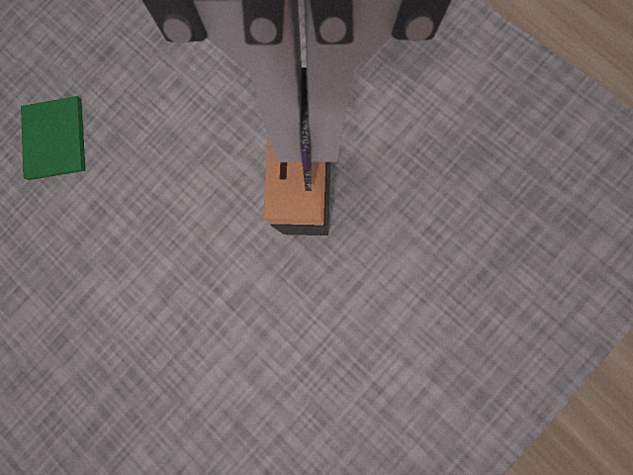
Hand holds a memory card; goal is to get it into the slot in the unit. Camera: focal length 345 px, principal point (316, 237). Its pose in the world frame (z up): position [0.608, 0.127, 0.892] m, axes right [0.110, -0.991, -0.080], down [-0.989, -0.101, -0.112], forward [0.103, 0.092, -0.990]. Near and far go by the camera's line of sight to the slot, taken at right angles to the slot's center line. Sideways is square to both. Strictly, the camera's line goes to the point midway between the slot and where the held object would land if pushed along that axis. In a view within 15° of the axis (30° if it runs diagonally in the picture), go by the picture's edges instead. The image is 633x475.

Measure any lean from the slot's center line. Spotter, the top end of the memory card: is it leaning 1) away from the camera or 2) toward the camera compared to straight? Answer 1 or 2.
1

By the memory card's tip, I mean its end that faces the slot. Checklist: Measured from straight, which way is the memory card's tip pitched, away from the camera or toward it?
The tip is pitched 3° toward the camera.

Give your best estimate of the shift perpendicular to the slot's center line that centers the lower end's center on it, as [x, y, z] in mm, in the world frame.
[5.1, 10.1, 0.0]

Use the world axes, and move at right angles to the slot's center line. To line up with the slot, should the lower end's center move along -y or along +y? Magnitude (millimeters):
10.1 mm +y

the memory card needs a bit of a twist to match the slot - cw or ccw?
cw

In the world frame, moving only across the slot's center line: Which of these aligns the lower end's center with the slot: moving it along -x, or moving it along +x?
+x

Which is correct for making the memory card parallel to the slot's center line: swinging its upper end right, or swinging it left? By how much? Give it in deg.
6° left

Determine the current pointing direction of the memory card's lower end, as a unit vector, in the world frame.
[-0.09, 0.06, -0.99]

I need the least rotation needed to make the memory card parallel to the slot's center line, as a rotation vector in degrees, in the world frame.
[-4, -5, 0]

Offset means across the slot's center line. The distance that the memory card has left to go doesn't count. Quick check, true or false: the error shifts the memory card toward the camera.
True

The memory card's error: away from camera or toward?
Toward the camera.

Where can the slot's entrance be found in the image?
(284, 147)

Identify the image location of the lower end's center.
(308, 158)

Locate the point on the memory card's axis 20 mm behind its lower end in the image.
(306, 130)

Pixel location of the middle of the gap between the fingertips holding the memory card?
(306, 131)

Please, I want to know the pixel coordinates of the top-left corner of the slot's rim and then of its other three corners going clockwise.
(282, 115), (289, 115), (286, 179), (279, 179)

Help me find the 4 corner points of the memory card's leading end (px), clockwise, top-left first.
(305, 127), (311, 127), (311, 191), (305, 191)

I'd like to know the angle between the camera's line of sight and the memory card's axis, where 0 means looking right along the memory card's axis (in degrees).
24

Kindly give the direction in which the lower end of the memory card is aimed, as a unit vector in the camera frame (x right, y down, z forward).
[0.01, 0.19, 0.98]

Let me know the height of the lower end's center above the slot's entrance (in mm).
4.7

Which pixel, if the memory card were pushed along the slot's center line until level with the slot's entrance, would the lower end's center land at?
(309, 163)

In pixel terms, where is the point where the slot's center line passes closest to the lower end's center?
(282, 142)
